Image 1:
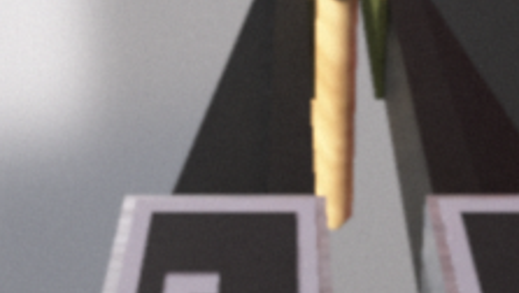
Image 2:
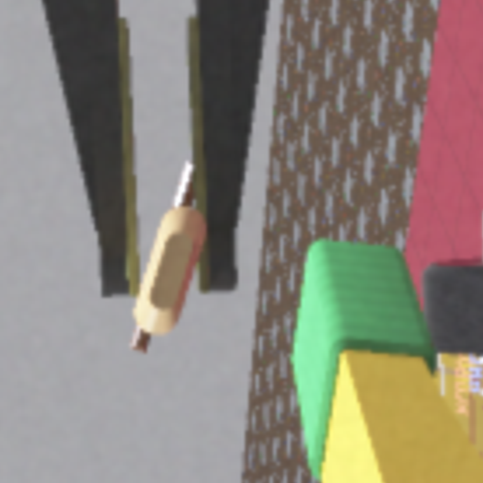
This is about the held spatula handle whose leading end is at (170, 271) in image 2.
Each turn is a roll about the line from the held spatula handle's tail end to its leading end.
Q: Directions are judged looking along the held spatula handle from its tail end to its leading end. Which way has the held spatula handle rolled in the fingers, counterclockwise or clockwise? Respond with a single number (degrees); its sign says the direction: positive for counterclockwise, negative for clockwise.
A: 20
